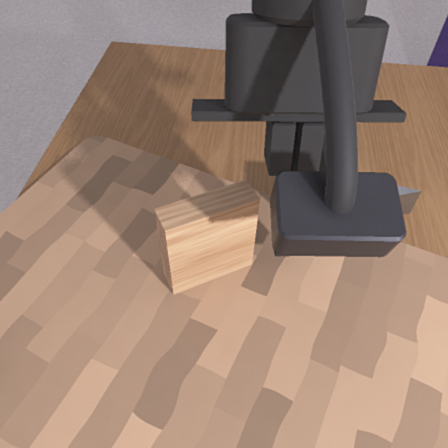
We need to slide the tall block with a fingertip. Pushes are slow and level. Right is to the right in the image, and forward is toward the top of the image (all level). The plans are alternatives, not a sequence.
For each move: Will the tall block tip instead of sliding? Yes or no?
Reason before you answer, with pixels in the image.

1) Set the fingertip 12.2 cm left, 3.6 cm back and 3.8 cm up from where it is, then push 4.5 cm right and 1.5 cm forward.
Center of mass: (208, 239)
Path: (93, 254) to (169, 235)
The push is 4.9 cm up, and the edge of the base is 3.2 cm past the center of mass.
Tipping takes table friction over about 0.7, and most tables have less.
Answer: No

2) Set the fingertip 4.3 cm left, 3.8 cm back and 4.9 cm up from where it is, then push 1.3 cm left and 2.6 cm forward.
Center of mass: (208, 239)
Path: (222, 247) to (202, 213)
The push is 6.1 cm up, and the edge of the base is 1.0 cm past the center of mass.
Tipping takes table friction over about 0.2, and most tables have more.
Answer: Yes

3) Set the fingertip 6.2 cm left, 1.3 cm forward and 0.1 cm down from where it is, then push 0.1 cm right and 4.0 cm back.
Center of mass: (208, 239)
Path: (197, 233) to (197, 277)
The push is 1.1 cm up, and the edge of the base is 1.1 cm past the center of mass.
Tipping takes table friction over about 1.0, and most tables have less.
Answer: No
